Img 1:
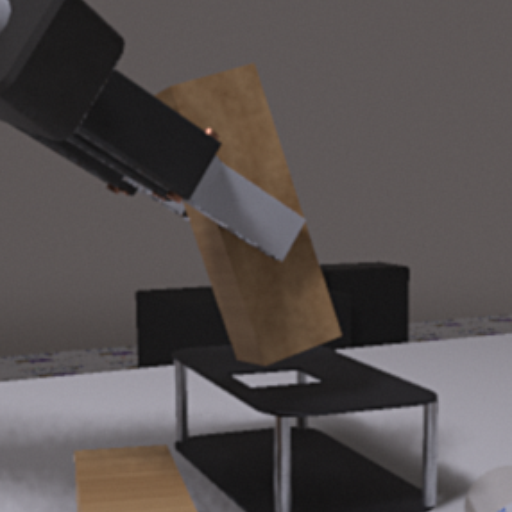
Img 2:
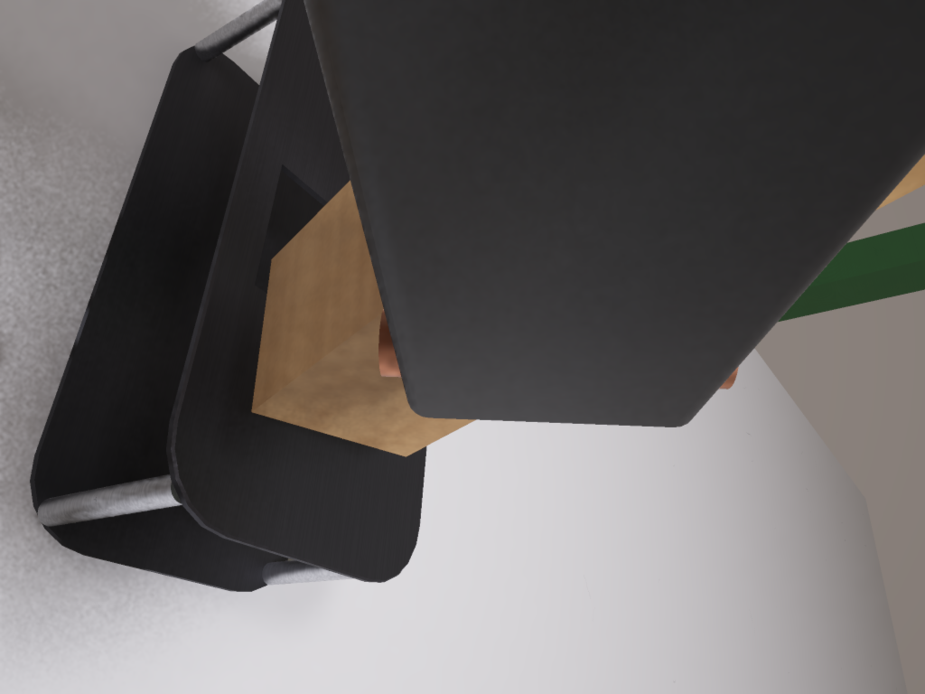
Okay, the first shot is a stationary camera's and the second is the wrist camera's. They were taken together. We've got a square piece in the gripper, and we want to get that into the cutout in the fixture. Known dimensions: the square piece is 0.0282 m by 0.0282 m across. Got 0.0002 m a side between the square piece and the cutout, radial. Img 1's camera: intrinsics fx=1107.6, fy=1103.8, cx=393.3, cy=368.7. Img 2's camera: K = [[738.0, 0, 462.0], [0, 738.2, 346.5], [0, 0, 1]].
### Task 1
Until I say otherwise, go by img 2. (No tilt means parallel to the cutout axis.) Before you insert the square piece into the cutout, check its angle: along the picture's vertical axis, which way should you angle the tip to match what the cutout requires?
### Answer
Up
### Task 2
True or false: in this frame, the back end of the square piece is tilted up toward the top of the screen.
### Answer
True
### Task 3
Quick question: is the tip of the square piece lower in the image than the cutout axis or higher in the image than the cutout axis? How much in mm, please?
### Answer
18.1 mm lower
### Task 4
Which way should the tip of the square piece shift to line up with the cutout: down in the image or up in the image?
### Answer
Up
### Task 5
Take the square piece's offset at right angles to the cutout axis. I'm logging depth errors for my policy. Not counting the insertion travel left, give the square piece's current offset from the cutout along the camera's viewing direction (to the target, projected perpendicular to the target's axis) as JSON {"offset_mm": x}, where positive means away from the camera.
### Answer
{"offset_mm": -23.4}
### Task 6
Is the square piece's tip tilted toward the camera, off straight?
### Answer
No.
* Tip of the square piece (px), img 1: (288, 347)
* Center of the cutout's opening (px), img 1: (275, 376)
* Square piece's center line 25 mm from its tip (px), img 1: (265, 277)
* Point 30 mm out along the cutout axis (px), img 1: (275, 294)
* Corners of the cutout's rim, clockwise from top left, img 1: (226, 372), (298, 366), (327, 380), (251, 387)
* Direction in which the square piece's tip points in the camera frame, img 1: [0.29, 0.93, 0.22]
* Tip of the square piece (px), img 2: (339, 358)
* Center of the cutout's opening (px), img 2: (320, 260)
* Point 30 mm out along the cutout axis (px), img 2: (442, 215)
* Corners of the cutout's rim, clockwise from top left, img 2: (282, 164), (373, 240), (356, 352), (254, 285)
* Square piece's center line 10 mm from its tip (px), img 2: (373, 333)
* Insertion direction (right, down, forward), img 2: [-0.84, 0.21, 0.50]
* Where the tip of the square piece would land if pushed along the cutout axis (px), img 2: (272, 376)
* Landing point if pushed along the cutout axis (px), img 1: (288, 393)
